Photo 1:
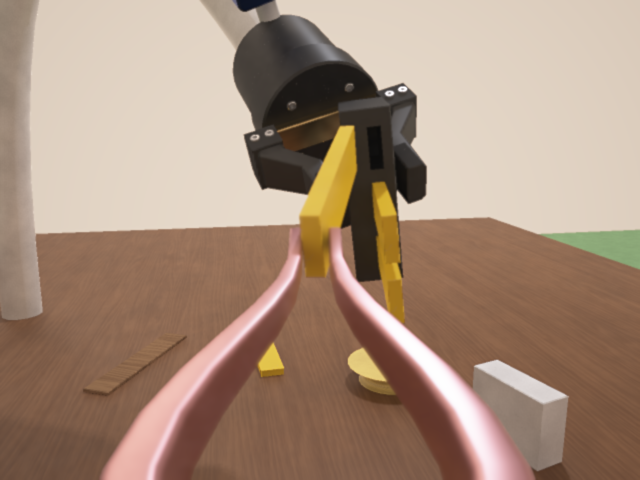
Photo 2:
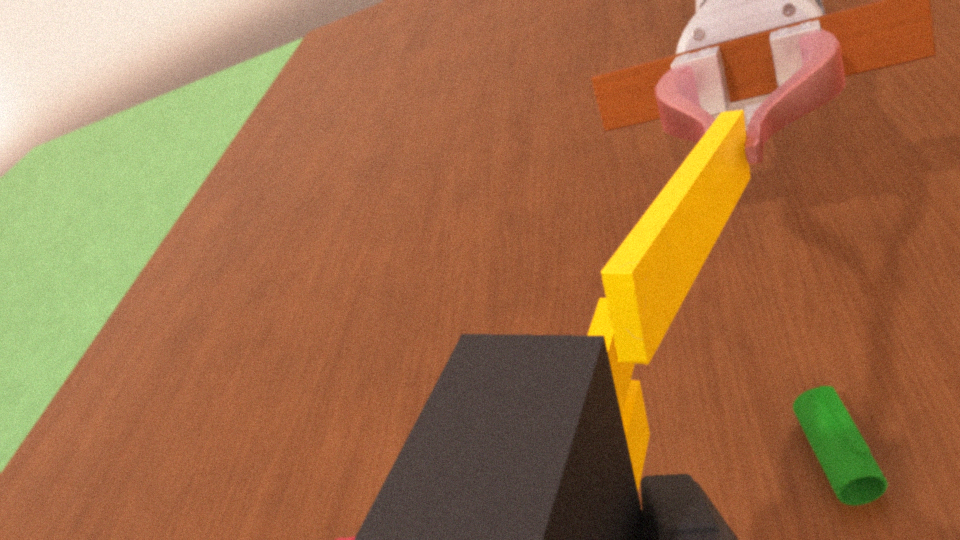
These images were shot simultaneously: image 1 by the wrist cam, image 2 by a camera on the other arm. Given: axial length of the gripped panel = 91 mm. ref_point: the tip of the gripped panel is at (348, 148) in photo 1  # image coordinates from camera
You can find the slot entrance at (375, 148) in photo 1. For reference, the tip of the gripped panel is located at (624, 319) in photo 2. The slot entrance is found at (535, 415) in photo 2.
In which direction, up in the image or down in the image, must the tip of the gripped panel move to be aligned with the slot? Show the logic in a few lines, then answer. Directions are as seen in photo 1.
Tip at (348, 148), slot at (375, 148)
Gap along the axis ≈ 20.4 mm
Pushed straight in, it lands at (347, 141)
Its miss has a component of 6.6 px up in the image
Scale that way ≈ 2.19 px/mm
Offset = 6.6 / 2.19 = 3.0 mm
Final answer: down
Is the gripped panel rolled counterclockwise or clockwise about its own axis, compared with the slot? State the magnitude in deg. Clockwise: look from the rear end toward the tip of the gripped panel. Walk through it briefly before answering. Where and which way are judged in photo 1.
Across its tip, its midline runs from (341, 148) to (355, 148)
Matched to the slot, that would run from (341, 149) to (355, 147)
So it's rolled about 2° clockwise
Final answer: clockwise, 2°
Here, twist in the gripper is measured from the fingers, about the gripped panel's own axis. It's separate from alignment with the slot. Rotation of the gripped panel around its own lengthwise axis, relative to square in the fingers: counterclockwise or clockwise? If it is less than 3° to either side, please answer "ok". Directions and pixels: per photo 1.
counterclockwise
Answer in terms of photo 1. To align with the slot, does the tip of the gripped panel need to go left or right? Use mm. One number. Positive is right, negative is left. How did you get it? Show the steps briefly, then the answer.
Tip at (348, 148), slot at (375, 148)
Gap along the axis ≈ 20.4 mm
Pushed straight in, it lands at (347, 141)
Its miss has a component of 28.0 px left
Scale that way ≈ 2.19 px/mm
Offset = 28.0 / 2.19 = 12.8 mm
Final answer: 12.8
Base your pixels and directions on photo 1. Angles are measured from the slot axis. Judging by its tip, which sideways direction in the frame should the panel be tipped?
Left
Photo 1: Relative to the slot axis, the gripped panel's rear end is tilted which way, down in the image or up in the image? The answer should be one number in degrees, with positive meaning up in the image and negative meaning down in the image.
-8
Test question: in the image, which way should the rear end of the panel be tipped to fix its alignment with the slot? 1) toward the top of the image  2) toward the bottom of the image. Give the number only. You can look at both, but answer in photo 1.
1
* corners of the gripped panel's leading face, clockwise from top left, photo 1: (340, 126), (353, 125), (356, 169), (343, 170)
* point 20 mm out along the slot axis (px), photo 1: (378, 155)
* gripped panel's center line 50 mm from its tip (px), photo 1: (332, 192)
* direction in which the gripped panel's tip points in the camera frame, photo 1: [0.16, -0.45, 0.88]
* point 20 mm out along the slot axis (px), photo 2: (563, 339)
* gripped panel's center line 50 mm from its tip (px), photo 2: (696, 206)
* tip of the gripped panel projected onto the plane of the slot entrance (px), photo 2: (602, 399)
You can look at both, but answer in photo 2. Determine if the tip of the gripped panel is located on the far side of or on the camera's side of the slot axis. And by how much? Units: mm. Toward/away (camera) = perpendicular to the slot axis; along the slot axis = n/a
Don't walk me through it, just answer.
camera's side, 9.1 mm
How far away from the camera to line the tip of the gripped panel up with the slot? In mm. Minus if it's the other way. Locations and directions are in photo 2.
9.1
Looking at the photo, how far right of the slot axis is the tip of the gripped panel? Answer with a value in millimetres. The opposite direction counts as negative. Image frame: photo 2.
9.5
